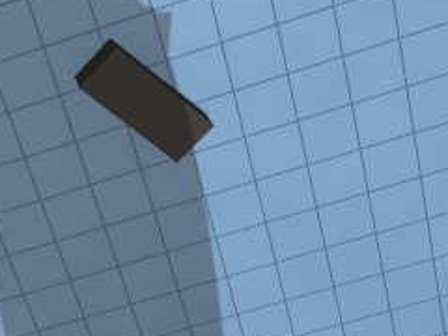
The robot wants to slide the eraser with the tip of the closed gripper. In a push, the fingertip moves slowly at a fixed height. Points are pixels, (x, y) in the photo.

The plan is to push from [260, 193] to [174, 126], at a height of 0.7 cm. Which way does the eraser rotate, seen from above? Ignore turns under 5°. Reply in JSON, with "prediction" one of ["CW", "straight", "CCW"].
{"prediction": "straight"}
